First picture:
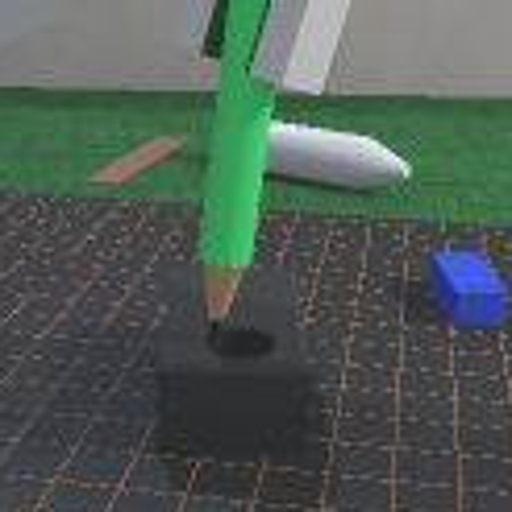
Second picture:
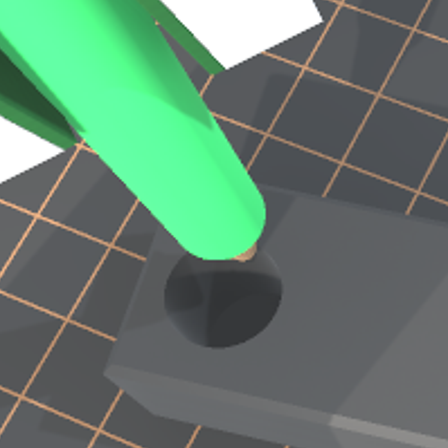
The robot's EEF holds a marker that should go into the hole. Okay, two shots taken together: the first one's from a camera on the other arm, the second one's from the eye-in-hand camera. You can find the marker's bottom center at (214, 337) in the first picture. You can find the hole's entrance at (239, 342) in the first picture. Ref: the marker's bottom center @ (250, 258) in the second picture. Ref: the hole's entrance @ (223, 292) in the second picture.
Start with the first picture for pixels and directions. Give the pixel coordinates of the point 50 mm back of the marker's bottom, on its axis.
(237, 156)
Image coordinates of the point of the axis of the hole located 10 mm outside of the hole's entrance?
(240, 308)
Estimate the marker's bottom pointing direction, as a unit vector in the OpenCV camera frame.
[-0.13, 0.94, 0.32]
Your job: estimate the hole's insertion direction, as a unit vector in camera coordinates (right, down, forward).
[-0.03, 0.91, 0.40]
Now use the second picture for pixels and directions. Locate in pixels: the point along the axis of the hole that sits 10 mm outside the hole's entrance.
(204, 268)
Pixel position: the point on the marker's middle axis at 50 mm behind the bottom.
(164, 144)
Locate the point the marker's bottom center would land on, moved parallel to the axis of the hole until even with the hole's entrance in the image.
(251, 258)
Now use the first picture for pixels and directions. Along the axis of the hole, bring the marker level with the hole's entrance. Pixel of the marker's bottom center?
(214, 337)
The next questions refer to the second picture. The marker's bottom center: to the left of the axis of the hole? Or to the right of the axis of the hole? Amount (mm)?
Right, 4.3 mm
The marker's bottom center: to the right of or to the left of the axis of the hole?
Right
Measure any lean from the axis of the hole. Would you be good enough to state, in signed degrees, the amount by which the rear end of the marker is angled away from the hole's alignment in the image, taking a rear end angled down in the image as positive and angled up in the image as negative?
+7°
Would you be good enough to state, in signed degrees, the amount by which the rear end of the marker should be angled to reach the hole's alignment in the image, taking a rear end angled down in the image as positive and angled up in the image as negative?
-7°
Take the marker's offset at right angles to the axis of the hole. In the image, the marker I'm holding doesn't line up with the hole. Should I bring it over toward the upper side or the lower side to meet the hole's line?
lower
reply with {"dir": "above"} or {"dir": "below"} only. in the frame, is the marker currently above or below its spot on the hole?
{"dir": "above"}
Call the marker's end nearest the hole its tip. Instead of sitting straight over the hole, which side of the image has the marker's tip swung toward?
Left
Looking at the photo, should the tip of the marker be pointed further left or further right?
It should be pointed further right.
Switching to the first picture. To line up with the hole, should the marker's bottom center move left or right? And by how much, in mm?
Right, 7.0 mm
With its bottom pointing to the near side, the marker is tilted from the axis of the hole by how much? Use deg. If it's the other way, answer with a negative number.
5
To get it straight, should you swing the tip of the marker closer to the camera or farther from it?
farther
